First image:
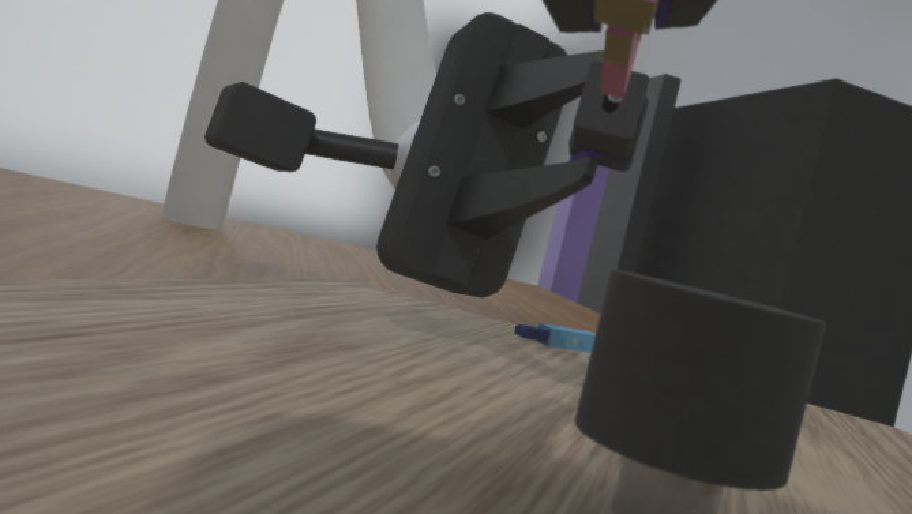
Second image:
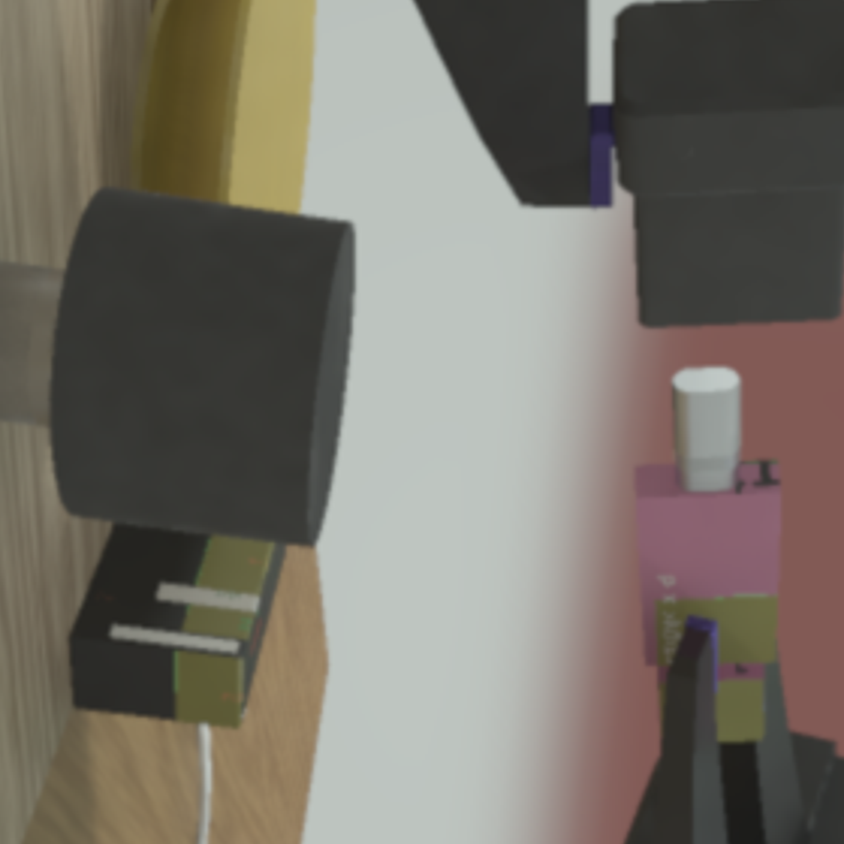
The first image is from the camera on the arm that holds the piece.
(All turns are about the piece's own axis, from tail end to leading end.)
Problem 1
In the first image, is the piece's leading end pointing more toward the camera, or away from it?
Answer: away
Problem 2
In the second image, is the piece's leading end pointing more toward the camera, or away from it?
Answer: toward
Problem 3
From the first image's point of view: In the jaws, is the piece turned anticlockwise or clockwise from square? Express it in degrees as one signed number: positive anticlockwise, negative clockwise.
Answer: -19
